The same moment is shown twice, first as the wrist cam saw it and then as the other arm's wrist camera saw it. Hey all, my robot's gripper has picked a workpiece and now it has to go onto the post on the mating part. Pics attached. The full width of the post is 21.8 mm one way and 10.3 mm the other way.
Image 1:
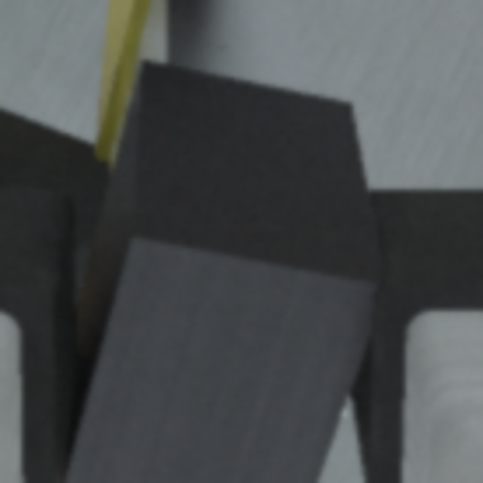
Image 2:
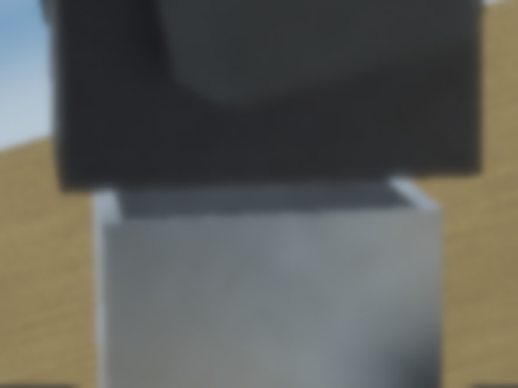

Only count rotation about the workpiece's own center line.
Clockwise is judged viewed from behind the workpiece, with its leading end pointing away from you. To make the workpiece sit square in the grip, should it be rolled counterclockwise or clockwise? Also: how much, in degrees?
counterclockwise, 14°
